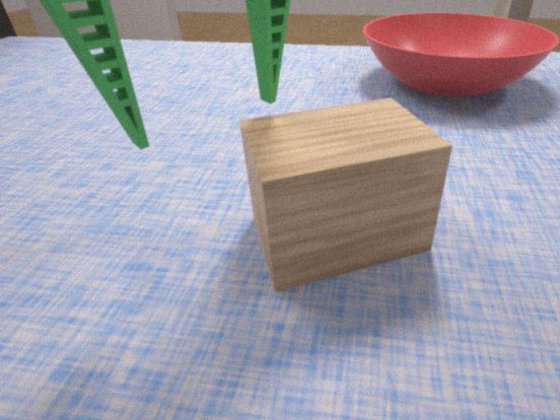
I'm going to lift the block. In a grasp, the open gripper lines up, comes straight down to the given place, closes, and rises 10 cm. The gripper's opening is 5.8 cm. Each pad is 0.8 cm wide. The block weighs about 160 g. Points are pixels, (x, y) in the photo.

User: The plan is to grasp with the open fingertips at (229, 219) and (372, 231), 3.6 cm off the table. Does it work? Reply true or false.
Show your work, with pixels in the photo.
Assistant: Way in: clear.
The fingers overlap it by 2.4 cm from their tips.
They meet a corner or a slope.
That's too steep for friction to hold.
Answer: false
